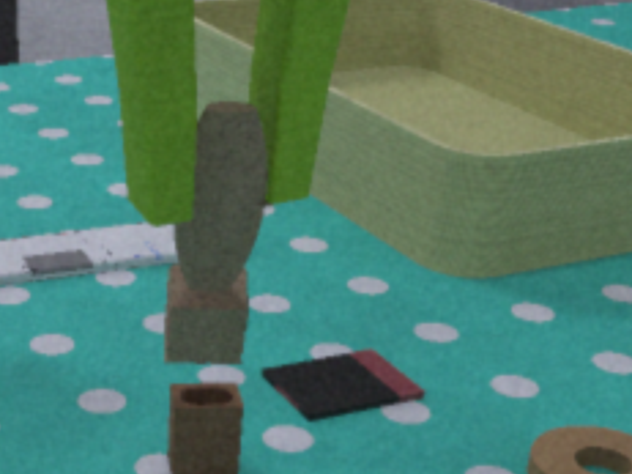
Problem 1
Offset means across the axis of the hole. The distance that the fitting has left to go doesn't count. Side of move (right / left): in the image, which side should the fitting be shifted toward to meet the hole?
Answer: Right
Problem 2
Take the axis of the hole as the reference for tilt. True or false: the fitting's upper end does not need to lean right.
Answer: true
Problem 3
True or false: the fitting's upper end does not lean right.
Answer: false
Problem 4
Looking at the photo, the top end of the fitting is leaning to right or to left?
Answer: right
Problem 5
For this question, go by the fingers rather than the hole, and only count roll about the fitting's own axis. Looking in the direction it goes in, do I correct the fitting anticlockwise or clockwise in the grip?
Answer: anticlockwise
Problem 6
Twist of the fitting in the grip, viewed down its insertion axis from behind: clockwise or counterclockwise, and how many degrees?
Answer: Clockwise 21.9°
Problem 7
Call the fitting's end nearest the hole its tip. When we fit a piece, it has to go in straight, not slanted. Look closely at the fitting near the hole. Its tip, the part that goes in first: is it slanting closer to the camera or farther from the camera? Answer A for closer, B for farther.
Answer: B
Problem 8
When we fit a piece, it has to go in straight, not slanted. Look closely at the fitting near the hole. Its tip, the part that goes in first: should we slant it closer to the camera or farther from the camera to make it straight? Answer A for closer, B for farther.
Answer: A
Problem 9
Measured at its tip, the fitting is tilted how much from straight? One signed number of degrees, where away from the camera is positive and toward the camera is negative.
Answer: +24.5°
